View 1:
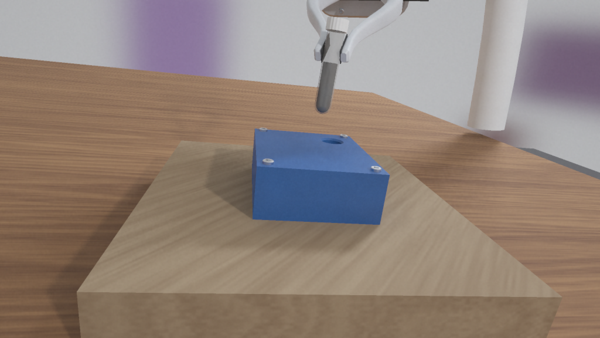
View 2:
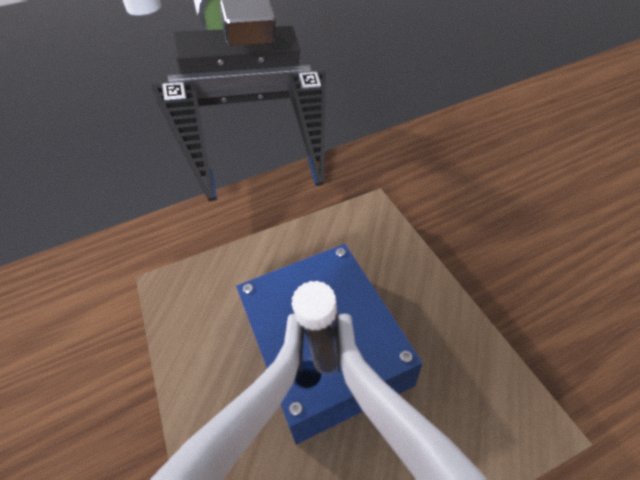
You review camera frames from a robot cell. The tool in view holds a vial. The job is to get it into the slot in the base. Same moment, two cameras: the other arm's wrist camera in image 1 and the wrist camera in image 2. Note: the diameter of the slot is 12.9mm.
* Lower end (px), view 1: x=321, y=113
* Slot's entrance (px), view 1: x=332, y=140
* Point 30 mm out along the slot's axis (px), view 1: x=338, y=94
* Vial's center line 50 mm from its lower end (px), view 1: x=335, y=32
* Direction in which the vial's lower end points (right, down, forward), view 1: [-0.16, 0.95, 0.26]
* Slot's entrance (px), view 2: x=307, y=373
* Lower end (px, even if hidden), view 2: x=328, y=365
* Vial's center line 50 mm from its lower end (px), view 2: x=316, y=311
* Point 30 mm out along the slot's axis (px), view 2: x=301, y=342
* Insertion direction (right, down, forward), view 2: [0.06, 0.65, 0.76]
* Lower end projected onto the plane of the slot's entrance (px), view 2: x=329, y=380
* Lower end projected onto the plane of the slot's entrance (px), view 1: x=318, y=137

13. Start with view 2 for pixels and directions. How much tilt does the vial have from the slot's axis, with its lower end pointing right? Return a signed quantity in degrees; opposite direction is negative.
3

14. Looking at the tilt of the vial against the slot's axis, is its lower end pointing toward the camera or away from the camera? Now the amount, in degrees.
Away, 4°

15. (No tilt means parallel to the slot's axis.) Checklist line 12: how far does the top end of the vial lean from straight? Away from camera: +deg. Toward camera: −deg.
-4°

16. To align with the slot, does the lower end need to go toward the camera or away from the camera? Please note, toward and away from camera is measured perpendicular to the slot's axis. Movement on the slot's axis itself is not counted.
Away

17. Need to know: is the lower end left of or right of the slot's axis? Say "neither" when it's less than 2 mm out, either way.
Right

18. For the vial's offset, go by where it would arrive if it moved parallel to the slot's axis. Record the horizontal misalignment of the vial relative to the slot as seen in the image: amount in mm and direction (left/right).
9.4 mm right
